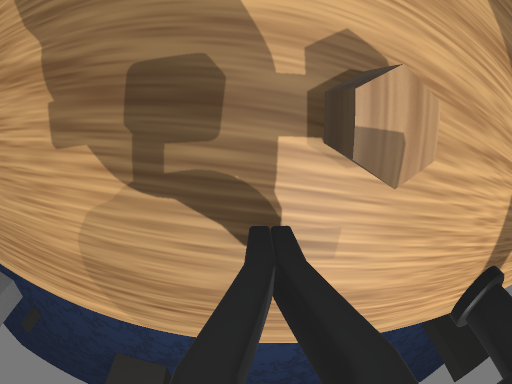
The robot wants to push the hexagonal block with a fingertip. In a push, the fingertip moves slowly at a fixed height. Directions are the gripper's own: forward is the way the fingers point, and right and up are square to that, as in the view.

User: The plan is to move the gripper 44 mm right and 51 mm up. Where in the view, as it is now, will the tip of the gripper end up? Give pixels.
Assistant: (377, 138)

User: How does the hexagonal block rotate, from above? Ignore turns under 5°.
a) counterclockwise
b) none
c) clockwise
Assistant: a

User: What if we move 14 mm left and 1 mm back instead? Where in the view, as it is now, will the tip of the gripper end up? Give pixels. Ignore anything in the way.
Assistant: (237, 247)

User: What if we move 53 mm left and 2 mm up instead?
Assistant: (158, 240)

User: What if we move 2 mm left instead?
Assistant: (264, 246)

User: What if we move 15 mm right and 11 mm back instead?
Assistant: (305, 260)
